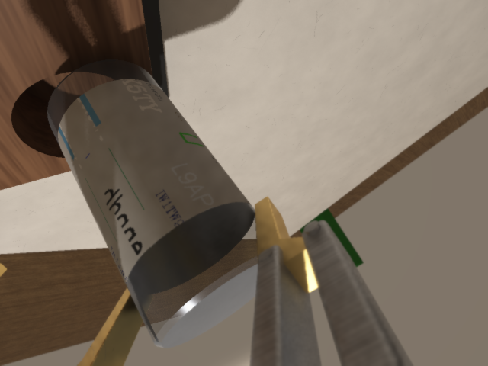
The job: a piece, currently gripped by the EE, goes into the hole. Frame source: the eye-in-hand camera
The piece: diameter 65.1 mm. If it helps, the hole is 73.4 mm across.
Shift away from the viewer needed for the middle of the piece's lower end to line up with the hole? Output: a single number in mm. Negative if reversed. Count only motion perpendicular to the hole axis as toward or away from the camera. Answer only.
16
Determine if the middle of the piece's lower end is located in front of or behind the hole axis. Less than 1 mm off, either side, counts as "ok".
In front
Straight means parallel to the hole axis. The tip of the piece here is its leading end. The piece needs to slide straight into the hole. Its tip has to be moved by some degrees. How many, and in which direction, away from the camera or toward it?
3 degrees, toward the camera.
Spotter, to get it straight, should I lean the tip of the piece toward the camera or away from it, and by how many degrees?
Toward the camera, 3°
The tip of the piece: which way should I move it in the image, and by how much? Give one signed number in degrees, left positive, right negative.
-9°
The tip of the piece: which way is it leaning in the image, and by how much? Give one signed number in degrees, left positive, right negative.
9°
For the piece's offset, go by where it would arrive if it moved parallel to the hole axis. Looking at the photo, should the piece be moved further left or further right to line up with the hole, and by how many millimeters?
Further left, 16 mm
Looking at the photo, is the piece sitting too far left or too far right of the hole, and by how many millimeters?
Too far right, 16 mm
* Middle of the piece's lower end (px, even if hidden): (107, 107)
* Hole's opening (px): (81, 120)
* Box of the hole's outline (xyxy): [11, 72, 139, 158]
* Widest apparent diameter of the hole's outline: 129 px
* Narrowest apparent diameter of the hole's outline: 86 px
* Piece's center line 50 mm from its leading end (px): (142, 164)
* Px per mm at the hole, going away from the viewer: 1.2
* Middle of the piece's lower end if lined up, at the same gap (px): (84, 131)
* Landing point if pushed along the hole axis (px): (103, 96)
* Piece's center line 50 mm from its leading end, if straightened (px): (129, 171)
